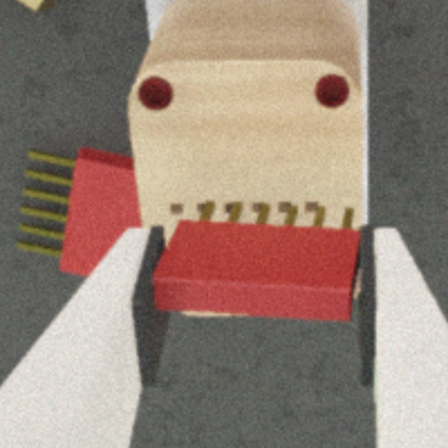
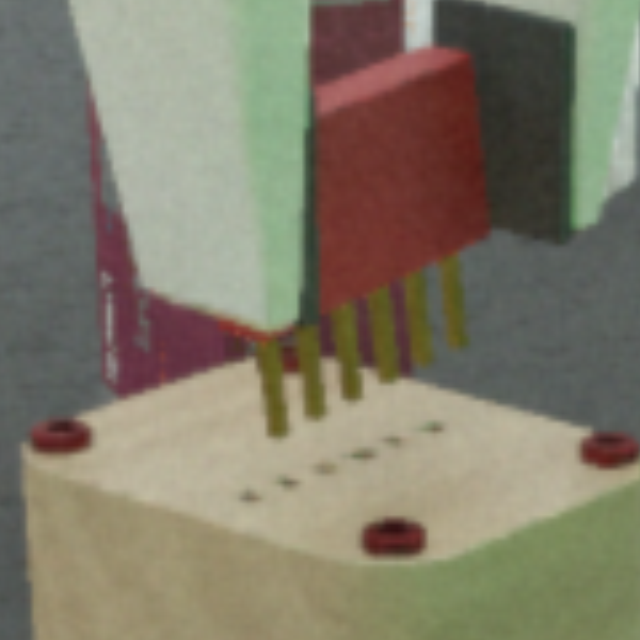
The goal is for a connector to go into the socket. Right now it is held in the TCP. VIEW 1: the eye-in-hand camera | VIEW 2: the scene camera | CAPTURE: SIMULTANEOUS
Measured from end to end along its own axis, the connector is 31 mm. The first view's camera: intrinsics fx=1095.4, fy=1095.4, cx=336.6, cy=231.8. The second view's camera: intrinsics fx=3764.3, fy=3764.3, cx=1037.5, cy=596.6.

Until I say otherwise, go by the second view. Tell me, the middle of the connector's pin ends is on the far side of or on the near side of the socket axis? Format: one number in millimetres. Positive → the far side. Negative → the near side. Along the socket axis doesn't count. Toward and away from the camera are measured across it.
+7.1
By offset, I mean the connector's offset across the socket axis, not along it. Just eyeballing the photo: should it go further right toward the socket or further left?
It should go further left.
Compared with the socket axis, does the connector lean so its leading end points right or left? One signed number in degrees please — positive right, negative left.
+5
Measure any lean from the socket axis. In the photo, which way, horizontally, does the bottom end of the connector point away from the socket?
Right
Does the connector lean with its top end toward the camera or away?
toward
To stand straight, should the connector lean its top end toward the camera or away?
away
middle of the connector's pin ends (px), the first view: x=280, y=207
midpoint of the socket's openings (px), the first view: x=244, y=208
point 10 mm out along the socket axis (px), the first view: x=240, y=236
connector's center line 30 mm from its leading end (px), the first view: x=251, y=298
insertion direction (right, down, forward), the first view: [0.00, -0.51, 0.86]
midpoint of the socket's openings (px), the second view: x=344, y=460
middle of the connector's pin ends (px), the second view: x=371, y=389
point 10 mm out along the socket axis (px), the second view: x=341, y=362
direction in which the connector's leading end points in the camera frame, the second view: [0.03, 0.89, 0.45]
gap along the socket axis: 4.8 mm
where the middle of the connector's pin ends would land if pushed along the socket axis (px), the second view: x=372, y=435
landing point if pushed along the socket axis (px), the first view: x=281, y=194
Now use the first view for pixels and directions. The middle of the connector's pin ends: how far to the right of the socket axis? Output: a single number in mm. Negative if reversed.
+6.5
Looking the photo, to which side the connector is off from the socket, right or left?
Right
